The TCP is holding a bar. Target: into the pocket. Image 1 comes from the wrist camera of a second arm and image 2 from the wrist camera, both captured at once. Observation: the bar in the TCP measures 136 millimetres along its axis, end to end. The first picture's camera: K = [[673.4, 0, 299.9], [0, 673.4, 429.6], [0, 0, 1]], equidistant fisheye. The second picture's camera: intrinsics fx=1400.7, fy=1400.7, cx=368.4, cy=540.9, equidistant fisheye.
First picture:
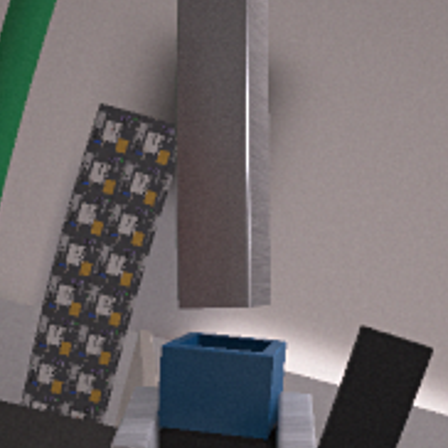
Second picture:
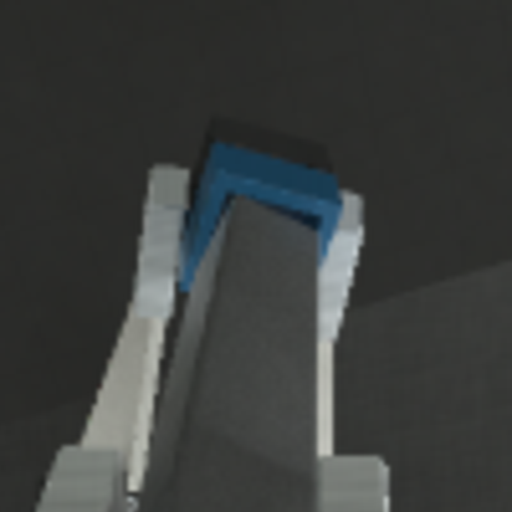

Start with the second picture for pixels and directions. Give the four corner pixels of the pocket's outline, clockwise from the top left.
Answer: [226, 190], [323, 217], [292, 305], [198, 280]
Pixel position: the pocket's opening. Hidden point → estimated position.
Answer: [260, 248]
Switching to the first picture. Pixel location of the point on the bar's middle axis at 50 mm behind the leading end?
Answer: [223, 121]
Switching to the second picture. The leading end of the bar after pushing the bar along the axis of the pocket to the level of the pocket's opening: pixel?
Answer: [255, 238]
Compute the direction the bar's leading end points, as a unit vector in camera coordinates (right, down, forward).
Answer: [-0.03, -0.50, 0.87]
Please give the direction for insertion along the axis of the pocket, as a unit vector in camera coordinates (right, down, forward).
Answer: [-0.12, -0.55, 0.83]
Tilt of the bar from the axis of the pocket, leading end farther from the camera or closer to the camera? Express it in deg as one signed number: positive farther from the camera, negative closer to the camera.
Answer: 4.5
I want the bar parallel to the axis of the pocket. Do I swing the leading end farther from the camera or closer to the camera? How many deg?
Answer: closer, 4.5 deg
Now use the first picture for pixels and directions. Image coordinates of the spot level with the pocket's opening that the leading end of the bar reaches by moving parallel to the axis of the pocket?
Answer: [223, 340]
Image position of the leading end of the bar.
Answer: [225, 306]
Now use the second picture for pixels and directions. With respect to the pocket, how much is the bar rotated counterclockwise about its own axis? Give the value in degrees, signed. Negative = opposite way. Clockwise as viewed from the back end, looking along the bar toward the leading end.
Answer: -8.6
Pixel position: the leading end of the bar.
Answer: [257, 254]
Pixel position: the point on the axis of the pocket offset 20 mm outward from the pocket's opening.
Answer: [265, 285]
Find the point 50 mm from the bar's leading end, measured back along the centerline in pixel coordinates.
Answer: [244, 343]
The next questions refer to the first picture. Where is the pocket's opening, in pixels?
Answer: [227, 342]
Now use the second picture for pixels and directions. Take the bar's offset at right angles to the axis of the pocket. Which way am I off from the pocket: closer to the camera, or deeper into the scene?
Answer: Closer to the camera.
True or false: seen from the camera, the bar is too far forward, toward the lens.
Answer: True
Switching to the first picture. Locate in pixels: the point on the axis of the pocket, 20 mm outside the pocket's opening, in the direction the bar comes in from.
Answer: [233, 267]
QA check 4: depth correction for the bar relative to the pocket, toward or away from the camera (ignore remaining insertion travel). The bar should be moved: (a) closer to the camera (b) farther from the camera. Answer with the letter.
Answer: a
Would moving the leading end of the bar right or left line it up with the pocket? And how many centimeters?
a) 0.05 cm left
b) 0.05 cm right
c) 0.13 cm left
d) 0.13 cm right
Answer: d
